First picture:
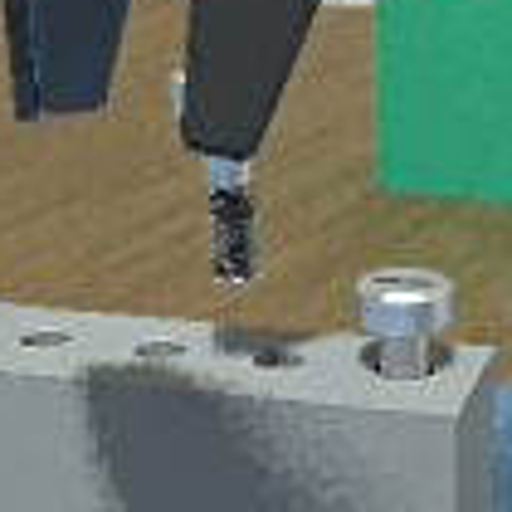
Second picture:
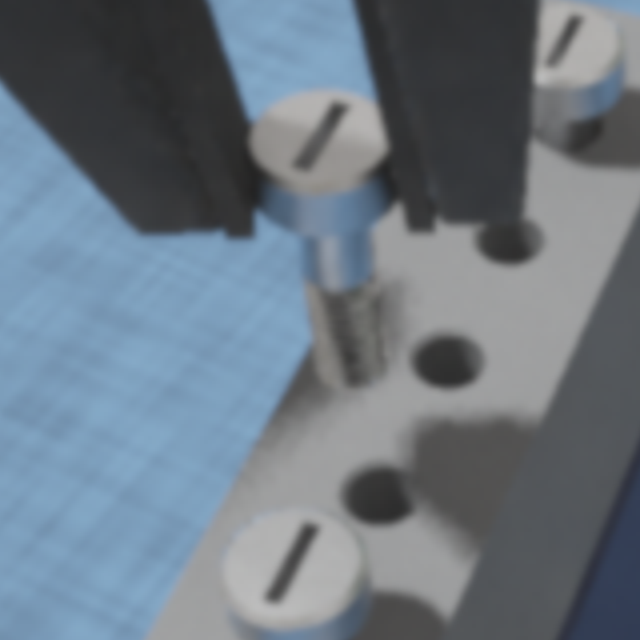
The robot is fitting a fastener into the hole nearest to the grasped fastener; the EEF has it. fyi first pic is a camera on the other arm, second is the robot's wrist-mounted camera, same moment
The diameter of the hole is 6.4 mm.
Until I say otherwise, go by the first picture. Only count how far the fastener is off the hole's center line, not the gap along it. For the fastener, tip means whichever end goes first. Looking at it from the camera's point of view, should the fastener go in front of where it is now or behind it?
behind

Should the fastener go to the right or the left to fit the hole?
It should go to the right.

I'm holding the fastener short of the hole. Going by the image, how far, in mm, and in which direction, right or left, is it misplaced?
4.7 mm, left

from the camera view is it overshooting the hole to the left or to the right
to the left
